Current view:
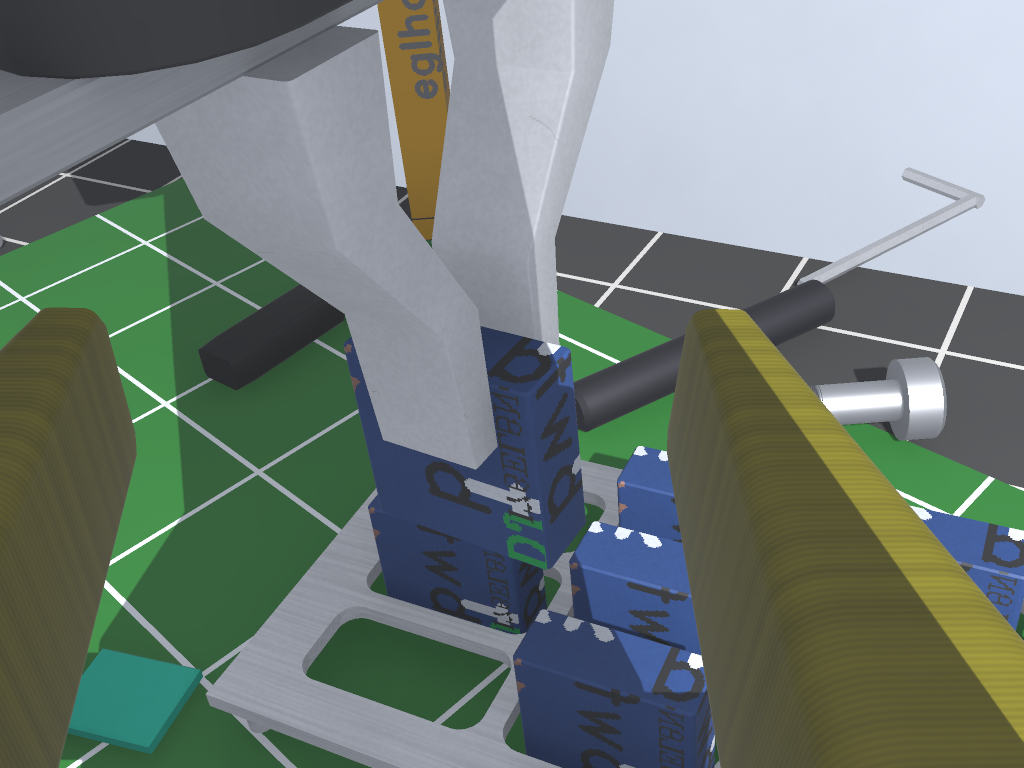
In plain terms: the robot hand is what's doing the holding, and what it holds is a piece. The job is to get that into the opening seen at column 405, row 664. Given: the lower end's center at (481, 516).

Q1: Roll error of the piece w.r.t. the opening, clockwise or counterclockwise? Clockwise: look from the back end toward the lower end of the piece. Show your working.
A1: Across its lower end, its midline runs from (401, 489) to (569, 546)
Matched to the opening, that would run from (395, 494) to (573, 540)
So it's rolled about 6° clockwise
Answer: Clockwise

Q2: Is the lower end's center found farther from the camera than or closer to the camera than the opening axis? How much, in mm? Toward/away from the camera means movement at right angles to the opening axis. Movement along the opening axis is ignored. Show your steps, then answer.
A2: Lower end at (481, 516), opening at (405, 664)
Gap along the axis ≈ 44.7 mm
Pushed straight in, it lands at (508, 702)
Its miss has a component of 58.9 px closer to the camera
Scale that way ≈ 4.34 px/mm
Offset = 58.9 / 4.34 = 13.6 mm
Answer: 13.6 mm closer

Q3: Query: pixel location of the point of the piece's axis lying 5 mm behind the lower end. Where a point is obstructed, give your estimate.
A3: (477, 492)

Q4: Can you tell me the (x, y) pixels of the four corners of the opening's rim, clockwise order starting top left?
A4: (347, 601), (519, 655), (472, 736), (292, 672)

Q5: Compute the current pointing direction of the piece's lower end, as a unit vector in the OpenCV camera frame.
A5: [0.10, 0.81, 0.58]

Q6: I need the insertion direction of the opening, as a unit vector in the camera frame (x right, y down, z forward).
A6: [0.09, 0.81, 0.58]

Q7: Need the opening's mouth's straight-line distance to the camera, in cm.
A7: 21.7 cm

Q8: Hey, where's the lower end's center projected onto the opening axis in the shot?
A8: (364, 482)
